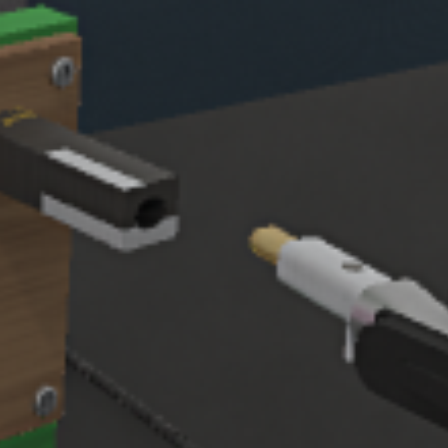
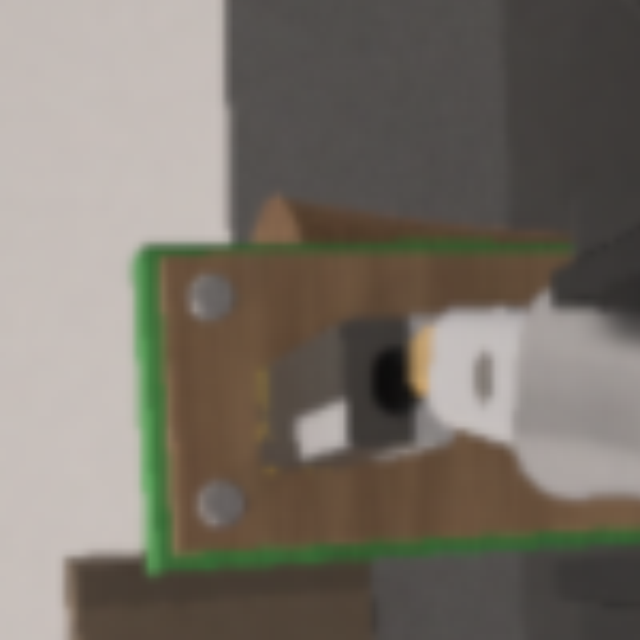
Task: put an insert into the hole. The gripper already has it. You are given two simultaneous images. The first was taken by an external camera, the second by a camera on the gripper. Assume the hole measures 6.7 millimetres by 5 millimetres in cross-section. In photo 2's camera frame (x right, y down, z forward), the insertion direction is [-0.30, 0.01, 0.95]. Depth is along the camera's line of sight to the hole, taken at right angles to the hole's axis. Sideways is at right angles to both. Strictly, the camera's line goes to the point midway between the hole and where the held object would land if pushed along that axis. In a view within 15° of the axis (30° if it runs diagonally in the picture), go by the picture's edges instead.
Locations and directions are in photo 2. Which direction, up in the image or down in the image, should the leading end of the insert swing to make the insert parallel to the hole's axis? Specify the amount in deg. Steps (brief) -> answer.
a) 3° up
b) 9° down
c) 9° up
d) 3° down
Leading end at (436, 361)
30 mm back along its center line: (576, 388)
If it were straight, that would be at (578, 304)
The difference has a component of 77.5 px down in the image
At about 15.96 px/mm, that's 77.5 / 15.96 = 4.9 mm
Its tail end leans asin(4.9 / 30) = 9° that way, so its leading end points up in the image
Final answer: b
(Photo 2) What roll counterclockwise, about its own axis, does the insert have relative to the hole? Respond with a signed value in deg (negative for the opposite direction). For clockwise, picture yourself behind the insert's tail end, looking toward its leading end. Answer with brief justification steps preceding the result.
Across its leading end, its midline runs from (434, 397) to (438, 324)
Matched to the hole, that would run from (436, 397) to (435, 324)
So it's rolled about 3° clockwise
Final answer: -3
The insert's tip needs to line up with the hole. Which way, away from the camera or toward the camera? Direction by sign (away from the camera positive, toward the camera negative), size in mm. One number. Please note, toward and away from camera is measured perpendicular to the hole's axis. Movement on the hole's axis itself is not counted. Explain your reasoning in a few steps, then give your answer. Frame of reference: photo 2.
Photo 2: leading end at (436, 361), hole at (397, 381)
Photo 1: leading end at (264, 239), hole at (150, 213)
Let g be the gap along the axis, d the offset away from photo 2's camera, and s the offset downward in photo 2
s ≈ -0.4 mm
In photo 2 it looks 3.5 mm out along the axis: 0.3 g + 0.96 d = 3.5
In photo 1 it looks 18.0 mm out along the axis: 0.74 g + 0.5 d - 0.45 s = 18.0
Solving: g = 27.4 mm, d = -4.9 mm
Final answer: +4.9
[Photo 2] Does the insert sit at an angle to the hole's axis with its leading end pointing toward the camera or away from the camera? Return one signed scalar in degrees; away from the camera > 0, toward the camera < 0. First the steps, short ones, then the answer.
Leading end at (436, 361)
30 mm back along its center line: (576, 388)
If it were straight, that would be at (578, 304)
The difference has a component of 29.8 px toward the camera
At about 14.63 px/mm, that's 29.8 / 14.63 = 2.0 mm
Its tail end leans asin(2.0 / 30) = 4° that way, so its leading end points away from the camera
Final answer: +4
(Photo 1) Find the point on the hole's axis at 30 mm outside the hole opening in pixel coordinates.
(280, 272)
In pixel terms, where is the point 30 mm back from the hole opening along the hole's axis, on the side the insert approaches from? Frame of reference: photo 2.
(501, 340)
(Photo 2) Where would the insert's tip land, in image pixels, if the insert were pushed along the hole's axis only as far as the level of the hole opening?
(350, 395)
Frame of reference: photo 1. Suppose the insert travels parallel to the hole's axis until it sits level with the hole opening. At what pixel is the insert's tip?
(146, 187)
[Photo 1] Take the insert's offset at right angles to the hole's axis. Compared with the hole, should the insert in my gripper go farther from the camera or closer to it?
It should go farther from the camera.
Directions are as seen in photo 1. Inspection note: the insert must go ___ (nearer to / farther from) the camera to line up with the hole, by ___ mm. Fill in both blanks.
Farther from, 3.2 mm
